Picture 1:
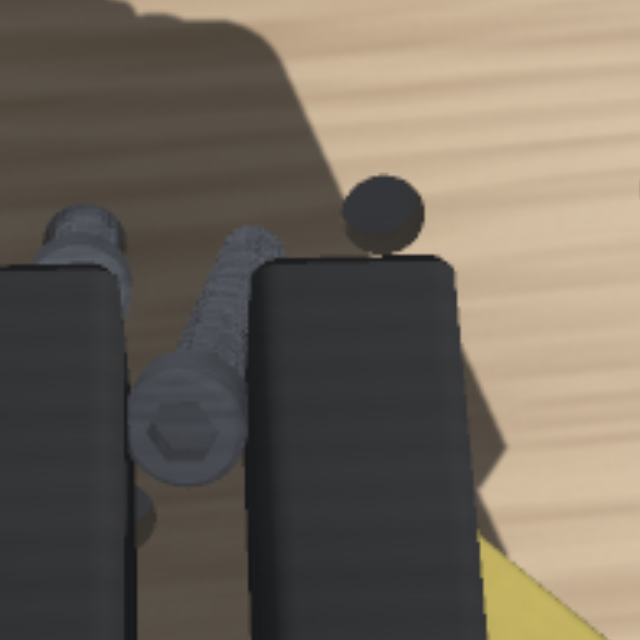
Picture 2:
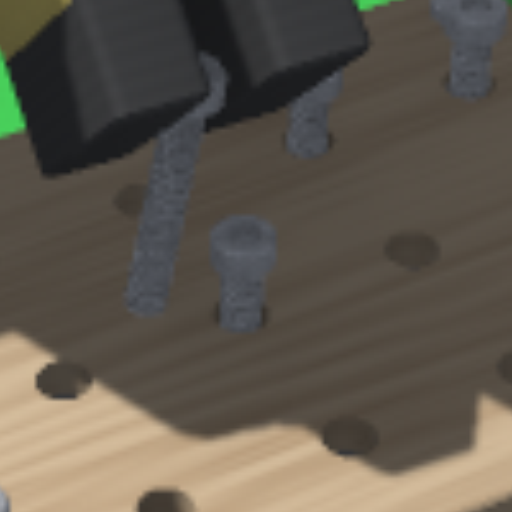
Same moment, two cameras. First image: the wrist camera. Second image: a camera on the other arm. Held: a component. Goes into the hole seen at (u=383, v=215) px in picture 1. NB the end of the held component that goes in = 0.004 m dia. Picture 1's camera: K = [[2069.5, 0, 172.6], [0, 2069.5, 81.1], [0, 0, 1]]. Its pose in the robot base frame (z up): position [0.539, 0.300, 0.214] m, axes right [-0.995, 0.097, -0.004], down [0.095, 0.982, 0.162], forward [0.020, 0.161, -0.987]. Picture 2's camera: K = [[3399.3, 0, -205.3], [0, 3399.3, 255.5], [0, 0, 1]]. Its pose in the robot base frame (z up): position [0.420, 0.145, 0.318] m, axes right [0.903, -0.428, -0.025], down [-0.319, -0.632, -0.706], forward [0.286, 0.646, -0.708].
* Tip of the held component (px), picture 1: [254, 255]
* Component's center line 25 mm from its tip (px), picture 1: [186, 420]
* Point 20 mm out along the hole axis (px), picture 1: [420, 327]
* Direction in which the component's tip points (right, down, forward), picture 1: [0.17, -0.25, 0.95]
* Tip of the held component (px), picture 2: [144, 304]
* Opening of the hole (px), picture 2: [63, 380]
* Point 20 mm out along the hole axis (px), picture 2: [61, 216]
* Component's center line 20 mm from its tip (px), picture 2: [181, 127]
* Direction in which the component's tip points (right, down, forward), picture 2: [-0.10, 0.79, 0.60]
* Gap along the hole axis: 6 mm
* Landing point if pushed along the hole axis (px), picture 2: [144, 352]
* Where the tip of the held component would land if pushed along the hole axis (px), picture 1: [250, 224]
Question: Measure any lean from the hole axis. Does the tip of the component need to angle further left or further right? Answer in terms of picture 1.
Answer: Further left
